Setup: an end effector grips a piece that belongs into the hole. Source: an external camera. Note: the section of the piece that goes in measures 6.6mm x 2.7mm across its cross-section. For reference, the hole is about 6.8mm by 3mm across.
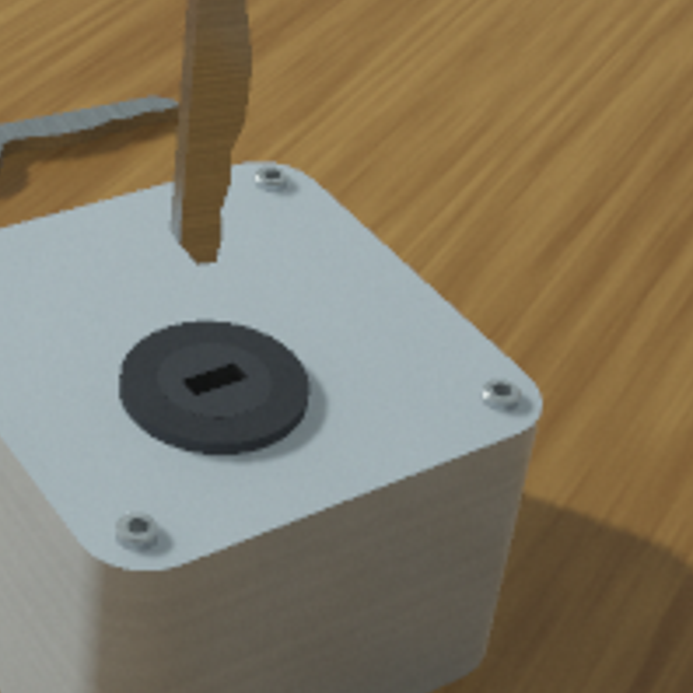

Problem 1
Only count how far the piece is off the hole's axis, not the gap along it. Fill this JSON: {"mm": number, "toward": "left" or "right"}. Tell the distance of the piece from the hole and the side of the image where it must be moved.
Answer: {"mm": 2.5, "toward": "right"}

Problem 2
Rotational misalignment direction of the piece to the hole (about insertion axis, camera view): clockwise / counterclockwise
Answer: clockwise

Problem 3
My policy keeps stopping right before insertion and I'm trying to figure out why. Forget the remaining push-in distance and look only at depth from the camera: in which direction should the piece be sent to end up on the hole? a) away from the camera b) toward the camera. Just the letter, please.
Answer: a

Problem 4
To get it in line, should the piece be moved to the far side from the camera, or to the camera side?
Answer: To the far side from the camera, 1.7 mm.
